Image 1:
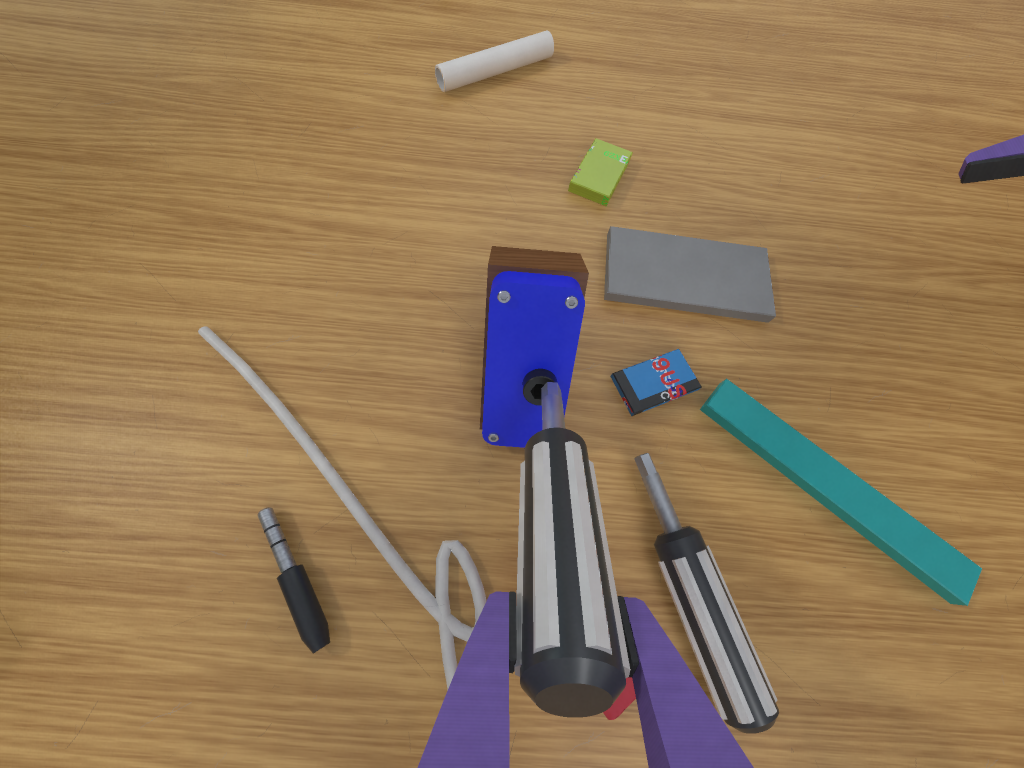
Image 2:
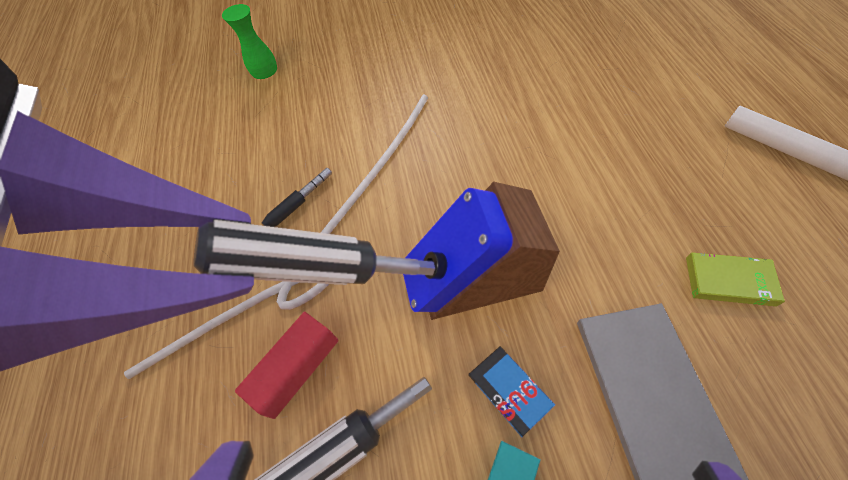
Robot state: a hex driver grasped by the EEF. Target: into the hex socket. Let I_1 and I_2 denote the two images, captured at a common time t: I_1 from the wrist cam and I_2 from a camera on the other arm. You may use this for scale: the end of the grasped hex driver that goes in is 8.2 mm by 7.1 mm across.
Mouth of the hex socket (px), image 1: (540, 391)
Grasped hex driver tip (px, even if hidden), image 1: (551, 388)
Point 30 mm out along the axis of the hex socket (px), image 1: (544, 437)
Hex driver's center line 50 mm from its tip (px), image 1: (557, 475)
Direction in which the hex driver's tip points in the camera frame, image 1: [0.04, -0.54, 0.84]
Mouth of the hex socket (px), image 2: (429, 265)
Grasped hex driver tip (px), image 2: (431, 268)
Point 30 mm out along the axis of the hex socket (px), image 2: (380, 261)
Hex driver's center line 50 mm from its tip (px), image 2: (342, 260)
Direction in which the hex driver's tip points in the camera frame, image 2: [0.84, 0.11, 0.53]
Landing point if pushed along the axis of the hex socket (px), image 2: (434, 268)
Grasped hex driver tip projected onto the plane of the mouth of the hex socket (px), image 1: (550, 386)
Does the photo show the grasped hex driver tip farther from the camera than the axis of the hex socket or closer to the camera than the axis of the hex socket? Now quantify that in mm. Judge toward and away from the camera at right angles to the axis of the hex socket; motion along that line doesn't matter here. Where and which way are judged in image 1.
Closer, 2.0 mm
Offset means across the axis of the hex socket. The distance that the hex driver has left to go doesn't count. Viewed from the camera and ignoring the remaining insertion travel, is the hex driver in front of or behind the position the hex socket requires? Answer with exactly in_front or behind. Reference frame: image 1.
in_front
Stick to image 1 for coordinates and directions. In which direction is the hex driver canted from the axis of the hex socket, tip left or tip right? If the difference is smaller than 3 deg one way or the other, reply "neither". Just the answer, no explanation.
neither
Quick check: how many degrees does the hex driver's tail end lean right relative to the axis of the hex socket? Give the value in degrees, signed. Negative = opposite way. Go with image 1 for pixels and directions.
-1.3
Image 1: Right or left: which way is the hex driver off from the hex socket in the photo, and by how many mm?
Right, 4.5 mm
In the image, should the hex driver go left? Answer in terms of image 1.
Yes
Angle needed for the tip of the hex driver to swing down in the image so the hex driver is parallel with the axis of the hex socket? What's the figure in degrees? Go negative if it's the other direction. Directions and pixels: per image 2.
-1.1
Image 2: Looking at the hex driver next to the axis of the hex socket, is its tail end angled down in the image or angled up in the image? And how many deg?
Up, 1.1 deg
